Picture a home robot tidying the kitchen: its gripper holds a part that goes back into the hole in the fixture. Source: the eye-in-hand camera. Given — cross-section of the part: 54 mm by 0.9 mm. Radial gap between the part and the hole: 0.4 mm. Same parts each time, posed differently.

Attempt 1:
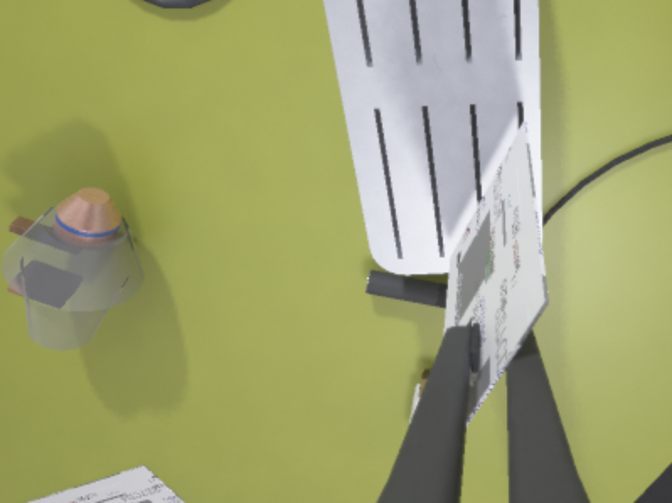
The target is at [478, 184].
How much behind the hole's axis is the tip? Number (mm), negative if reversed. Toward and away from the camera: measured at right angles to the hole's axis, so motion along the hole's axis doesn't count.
0.1
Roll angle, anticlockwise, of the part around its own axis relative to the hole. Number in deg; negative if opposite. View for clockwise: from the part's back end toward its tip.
-29
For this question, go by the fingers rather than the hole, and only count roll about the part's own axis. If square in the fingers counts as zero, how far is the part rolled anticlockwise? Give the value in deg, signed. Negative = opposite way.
-29

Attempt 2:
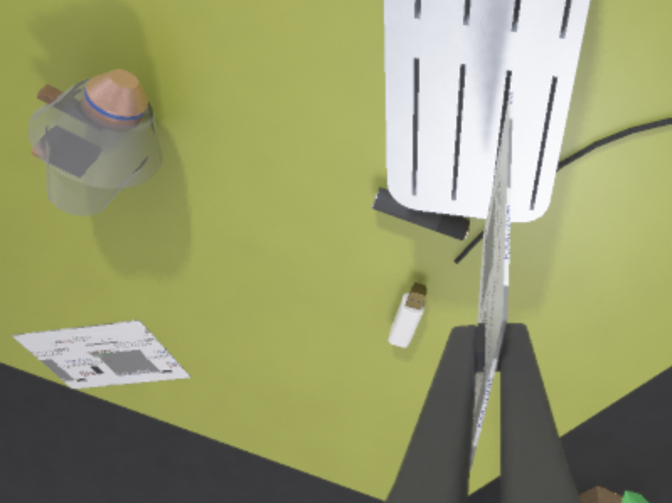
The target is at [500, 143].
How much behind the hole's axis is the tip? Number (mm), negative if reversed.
-5.7
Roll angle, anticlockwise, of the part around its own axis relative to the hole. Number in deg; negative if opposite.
-3
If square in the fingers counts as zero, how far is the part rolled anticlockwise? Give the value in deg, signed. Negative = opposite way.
-11

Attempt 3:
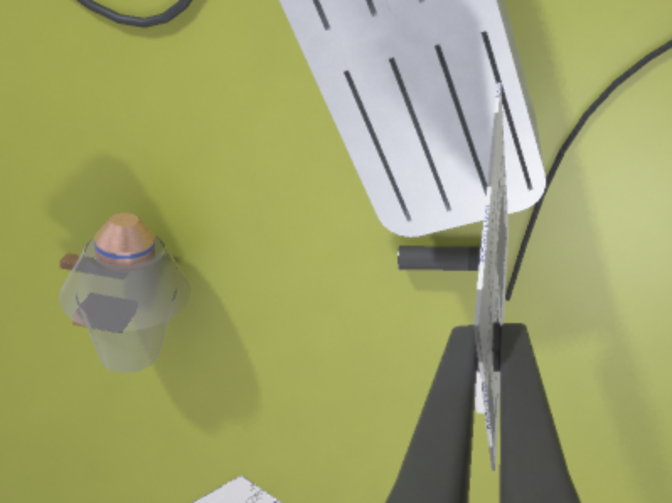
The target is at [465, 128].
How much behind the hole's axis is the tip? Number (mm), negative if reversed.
5.0
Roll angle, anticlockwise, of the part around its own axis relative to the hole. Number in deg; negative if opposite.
-13
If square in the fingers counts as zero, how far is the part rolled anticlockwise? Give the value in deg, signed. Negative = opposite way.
0

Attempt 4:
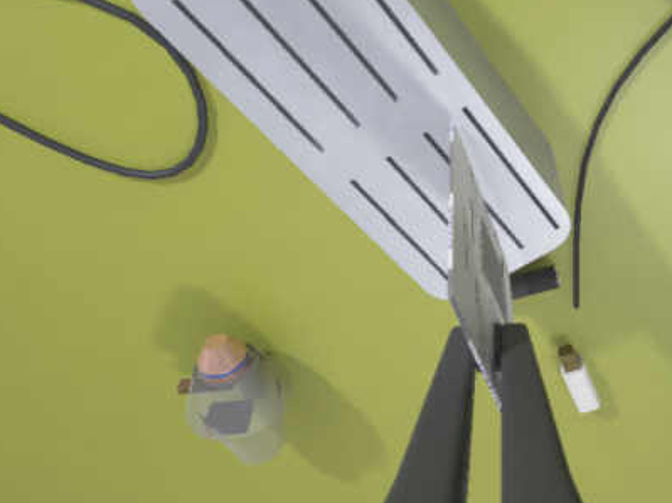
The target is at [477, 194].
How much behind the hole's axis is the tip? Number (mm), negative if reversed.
-2.2
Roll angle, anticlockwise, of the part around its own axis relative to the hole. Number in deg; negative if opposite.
-17
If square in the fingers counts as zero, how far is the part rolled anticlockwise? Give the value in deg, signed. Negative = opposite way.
15

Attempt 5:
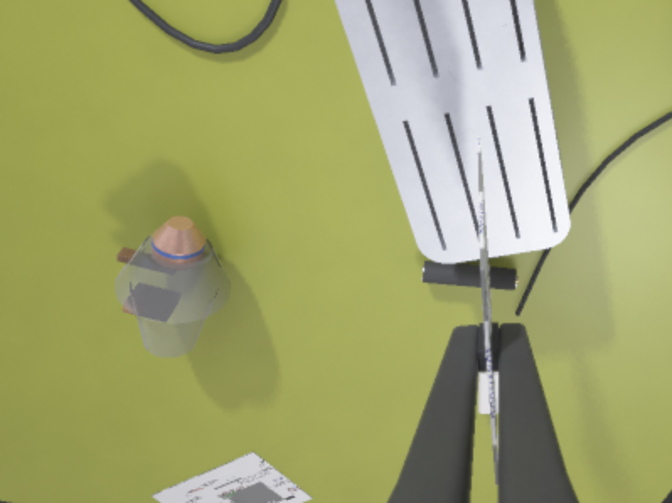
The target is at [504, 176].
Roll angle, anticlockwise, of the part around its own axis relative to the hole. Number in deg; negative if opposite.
-9
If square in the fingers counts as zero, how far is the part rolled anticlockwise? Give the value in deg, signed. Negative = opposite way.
0

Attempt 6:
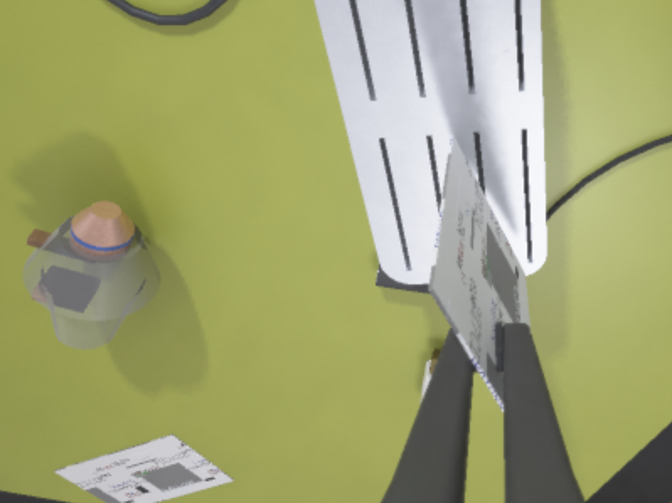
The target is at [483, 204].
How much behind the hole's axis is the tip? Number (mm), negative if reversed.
-2.5
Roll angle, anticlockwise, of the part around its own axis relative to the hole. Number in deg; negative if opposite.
21
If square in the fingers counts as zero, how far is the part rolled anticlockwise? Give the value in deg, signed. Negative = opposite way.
22

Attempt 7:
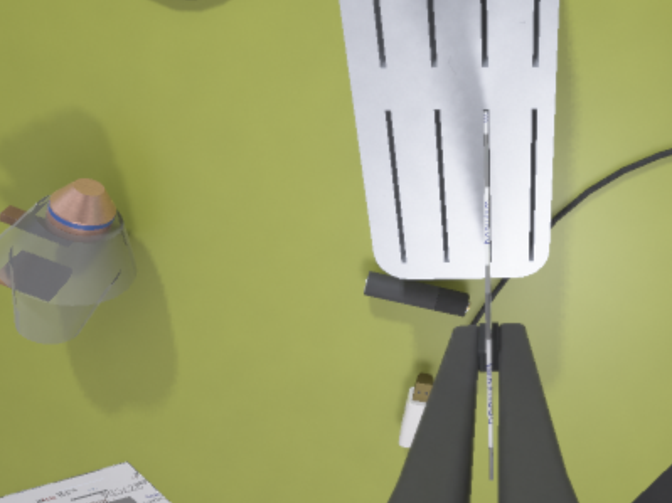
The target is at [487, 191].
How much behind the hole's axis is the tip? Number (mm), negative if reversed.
0.1
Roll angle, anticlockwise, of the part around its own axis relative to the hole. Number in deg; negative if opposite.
0
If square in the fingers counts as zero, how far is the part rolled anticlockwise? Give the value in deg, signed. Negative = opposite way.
-2

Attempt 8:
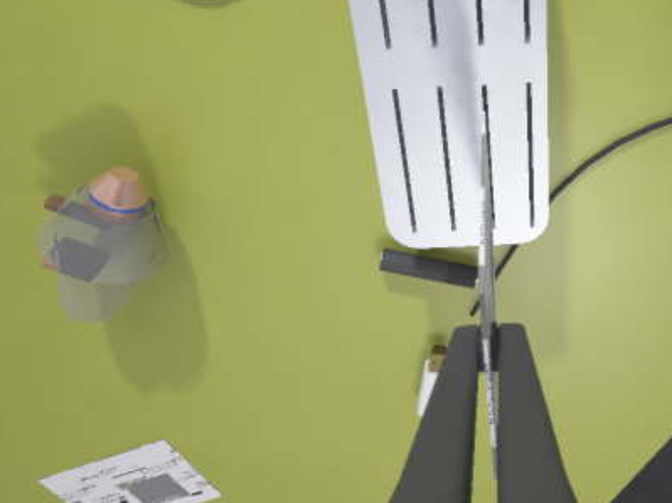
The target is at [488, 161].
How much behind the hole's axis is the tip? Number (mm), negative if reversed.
0.0
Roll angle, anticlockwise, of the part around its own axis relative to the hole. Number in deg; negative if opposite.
0
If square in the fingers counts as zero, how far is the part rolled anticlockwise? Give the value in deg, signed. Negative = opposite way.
0
